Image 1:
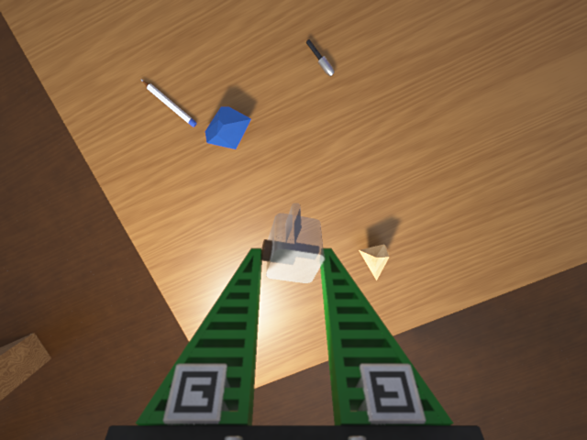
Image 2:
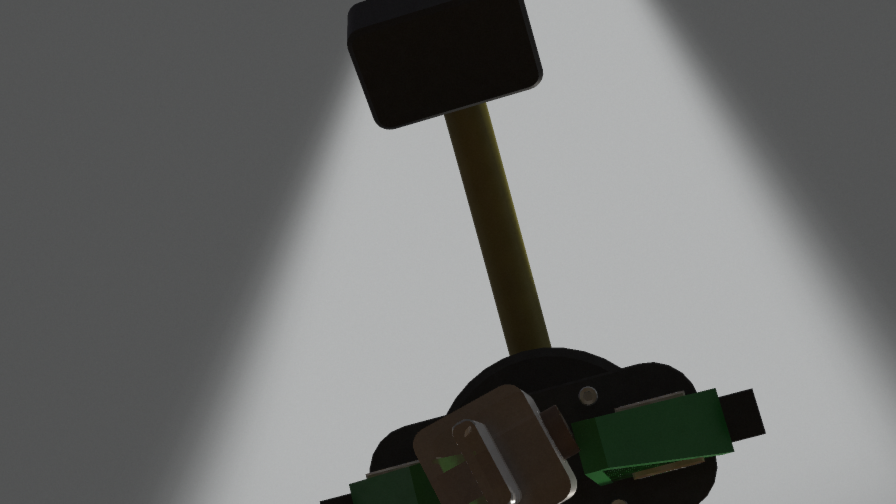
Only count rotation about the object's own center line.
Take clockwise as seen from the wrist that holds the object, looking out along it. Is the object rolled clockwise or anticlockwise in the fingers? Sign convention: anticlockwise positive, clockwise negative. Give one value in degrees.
-14
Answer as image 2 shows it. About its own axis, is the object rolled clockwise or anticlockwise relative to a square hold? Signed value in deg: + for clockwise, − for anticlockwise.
-14
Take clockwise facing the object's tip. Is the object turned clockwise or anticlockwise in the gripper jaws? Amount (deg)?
Anticlockwise, 14 degrees
